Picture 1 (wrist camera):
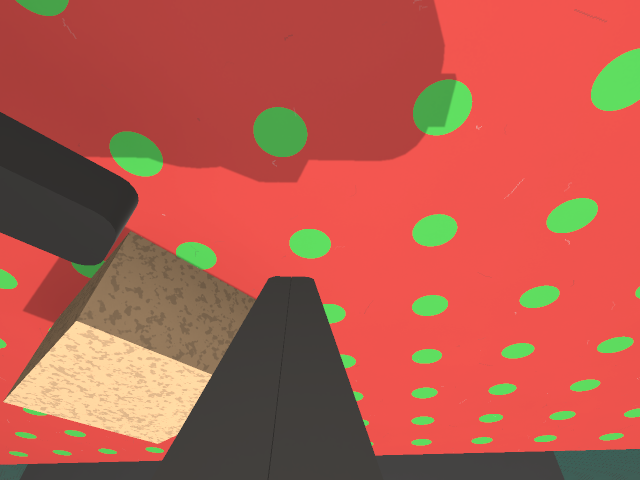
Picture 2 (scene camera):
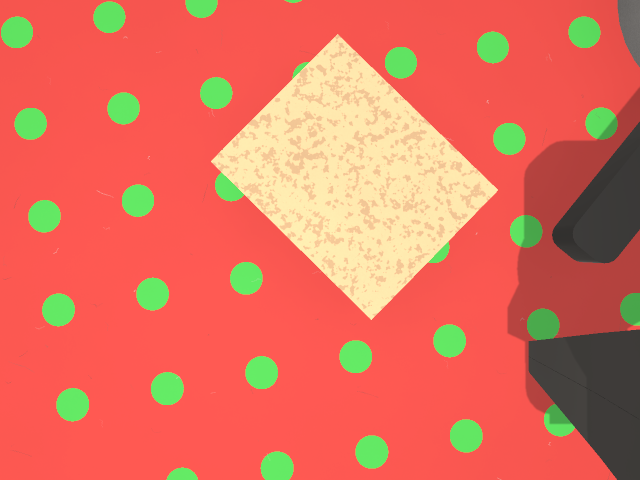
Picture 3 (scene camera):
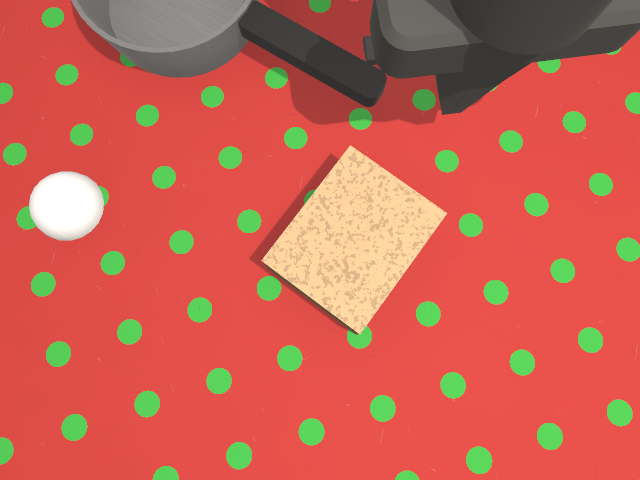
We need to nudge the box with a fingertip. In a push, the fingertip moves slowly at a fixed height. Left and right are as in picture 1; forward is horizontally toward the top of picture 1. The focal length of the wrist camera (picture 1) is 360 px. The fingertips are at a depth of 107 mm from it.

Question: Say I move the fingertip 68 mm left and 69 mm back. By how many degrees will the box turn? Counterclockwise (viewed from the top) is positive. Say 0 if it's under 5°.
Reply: 0

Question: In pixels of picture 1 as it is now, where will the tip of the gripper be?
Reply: (144, 380)

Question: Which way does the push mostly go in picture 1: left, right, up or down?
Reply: left

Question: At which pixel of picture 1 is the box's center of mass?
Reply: (146, 353)

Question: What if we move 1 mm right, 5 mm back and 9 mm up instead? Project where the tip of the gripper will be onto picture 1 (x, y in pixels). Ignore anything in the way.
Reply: (295, 316)

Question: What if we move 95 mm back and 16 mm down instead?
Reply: (304, 377)
